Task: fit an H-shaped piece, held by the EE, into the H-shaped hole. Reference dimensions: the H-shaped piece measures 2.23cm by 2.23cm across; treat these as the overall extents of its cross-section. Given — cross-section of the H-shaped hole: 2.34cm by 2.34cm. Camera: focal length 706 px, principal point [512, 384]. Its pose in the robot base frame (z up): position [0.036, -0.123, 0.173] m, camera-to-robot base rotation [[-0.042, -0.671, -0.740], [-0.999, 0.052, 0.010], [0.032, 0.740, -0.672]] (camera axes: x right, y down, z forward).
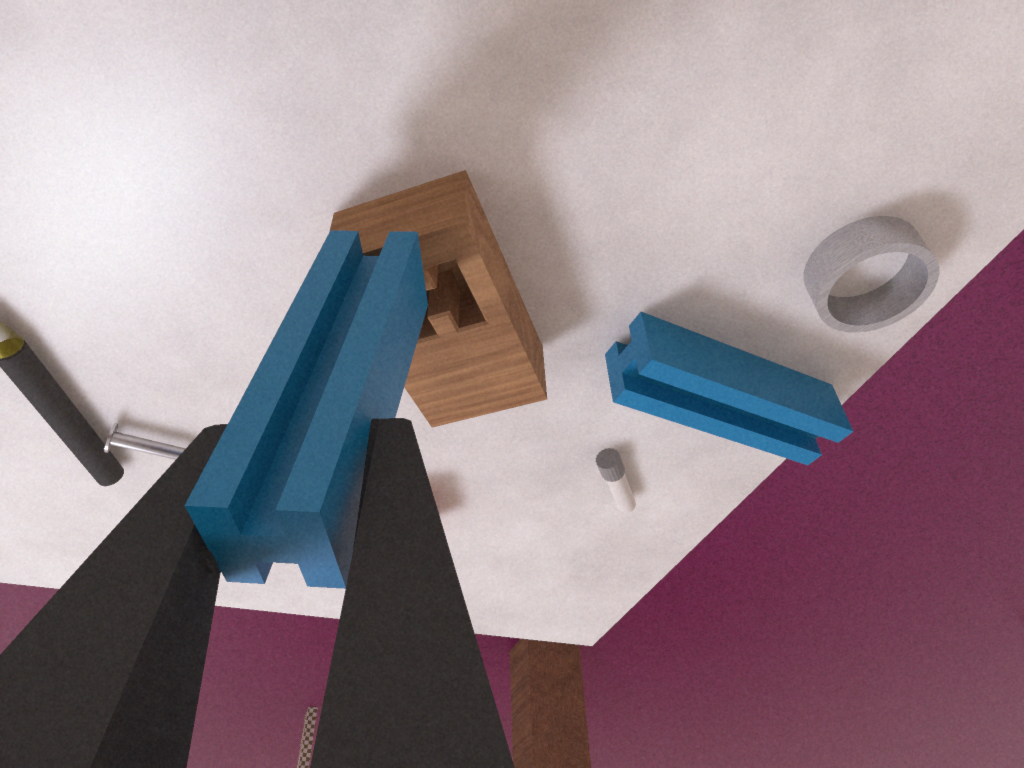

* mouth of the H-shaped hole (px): [431, 304]
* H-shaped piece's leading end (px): [380, 269]
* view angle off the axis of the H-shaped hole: 41 degrees
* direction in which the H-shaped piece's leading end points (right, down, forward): [0.08, -0.67, 0.73]
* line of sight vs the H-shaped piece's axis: 36 degrees
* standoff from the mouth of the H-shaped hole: 2.4 mm
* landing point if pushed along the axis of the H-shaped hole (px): [381, 263]
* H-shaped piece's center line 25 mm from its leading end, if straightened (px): [370, 335]

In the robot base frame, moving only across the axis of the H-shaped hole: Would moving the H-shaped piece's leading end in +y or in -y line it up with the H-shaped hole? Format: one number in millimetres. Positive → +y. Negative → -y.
-11.3

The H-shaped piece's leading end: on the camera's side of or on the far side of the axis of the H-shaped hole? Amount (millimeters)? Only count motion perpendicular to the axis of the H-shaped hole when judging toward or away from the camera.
12.2 mm to the camera's side

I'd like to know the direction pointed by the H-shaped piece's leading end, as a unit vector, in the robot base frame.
[-0.10, -0.11, -0.99]

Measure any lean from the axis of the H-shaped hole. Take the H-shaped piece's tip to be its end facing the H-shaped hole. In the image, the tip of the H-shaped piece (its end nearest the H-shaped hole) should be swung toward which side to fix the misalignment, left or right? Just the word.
left

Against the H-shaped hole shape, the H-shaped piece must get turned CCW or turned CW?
CCW

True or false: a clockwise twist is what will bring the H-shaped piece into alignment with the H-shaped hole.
False

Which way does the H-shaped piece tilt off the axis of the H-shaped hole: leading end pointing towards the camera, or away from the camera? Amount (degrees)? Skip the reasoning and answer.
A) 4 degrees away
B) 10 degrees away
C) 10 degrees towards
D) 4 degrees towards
A

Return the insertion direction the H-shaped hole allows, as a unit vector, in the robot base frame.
[0.00, 0.00, -1.00]

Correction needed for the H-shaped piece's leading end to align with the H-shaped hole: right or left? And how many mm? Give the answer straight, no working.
14.4 mm right

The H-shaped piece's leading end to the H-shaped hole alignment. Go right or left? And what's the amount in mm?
14.4 mm right

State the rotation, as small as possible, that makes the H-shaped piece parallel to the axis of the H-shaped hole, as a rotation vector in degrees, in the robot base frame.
[6, -5, 0]

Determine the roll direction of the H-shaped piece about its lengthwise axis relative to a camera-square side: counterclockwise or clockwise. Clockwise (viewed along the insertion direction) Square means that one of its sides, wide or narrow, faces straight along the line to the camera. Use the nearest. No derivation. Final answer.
counterclockwise
